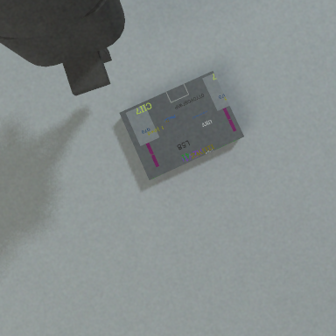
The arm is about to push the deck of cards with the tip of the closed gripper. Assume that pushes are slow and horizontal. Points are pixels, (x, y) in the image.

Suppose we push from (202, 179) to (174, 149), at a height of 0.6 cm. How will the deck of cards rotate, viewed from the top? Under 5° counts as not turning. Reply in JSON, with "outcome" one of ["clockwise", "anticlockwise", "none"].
{"outcome": "clockwise"}
